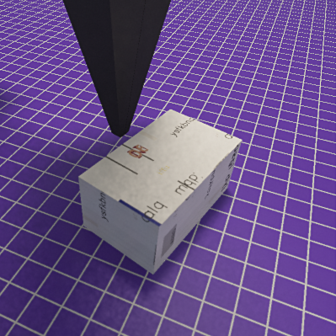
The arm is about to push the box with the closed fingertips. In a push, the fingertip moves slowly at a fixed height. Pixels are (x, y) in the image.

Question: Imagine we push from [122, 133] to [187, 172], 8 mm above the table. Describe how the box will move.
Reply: It slides, and turns clockwise by about 30° (seen from above).
